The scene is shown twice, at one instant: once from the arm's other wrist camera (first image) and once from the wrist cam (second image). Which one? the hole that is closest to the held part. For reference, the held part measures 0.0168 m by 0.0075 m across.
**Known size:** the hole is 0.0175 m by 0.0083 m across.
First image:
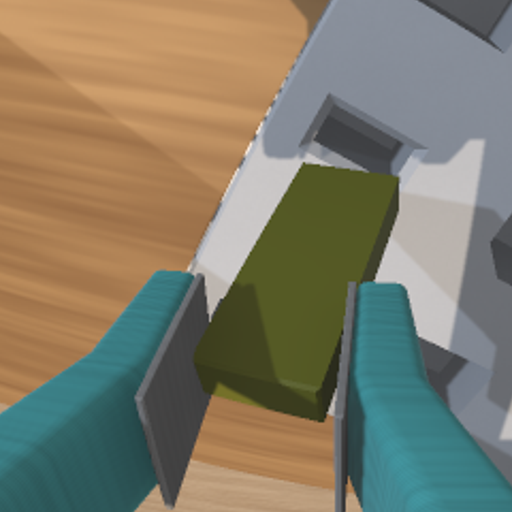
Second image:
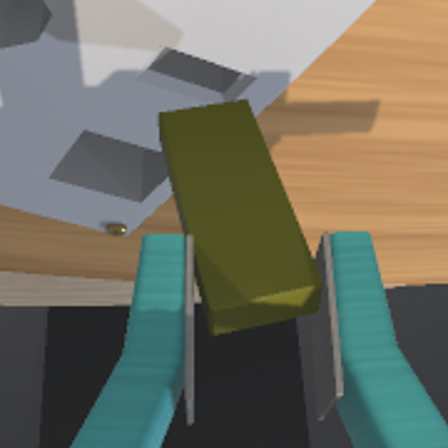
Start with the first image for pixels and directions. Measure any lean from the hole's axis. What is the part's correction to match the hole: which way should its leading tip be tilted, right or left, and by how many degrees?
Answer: Left, 11 degrees
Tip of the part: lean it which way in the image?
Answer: Left
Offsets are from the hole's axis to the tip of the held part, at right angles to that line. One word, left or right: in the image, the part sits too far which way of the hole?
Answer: left
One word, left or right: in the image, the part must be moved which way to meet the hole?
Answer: right
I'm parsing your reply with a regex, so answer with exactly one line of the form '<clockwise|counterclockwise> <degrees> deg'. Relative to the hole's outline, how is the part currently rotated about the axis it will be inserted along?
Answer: counterclockwise 28 deg
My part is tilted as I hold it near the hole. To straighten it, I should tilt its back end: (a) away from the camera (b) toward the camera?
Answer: b
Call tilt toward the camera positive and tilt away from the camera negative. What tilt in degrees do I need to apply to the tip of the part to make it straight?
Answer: -16°
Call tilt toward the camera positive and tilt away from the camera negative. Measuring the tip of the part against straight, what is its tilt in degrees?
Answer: +16°
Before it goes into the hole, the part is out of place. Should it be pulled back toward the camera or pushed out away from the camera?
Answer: Pulled back
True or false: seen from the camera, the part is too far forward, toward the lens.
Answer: False
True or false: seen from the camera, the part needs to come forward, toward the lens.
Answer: True
